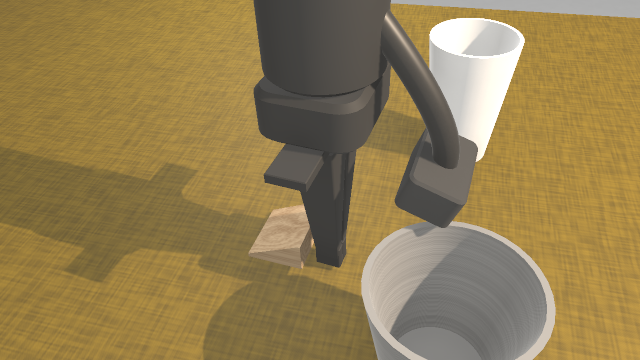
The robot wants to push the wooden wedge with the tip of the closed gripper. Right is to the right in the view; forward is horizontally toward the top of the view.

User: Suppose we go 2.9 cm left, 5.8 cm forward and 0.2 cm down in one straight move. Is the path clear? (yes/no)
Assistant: no
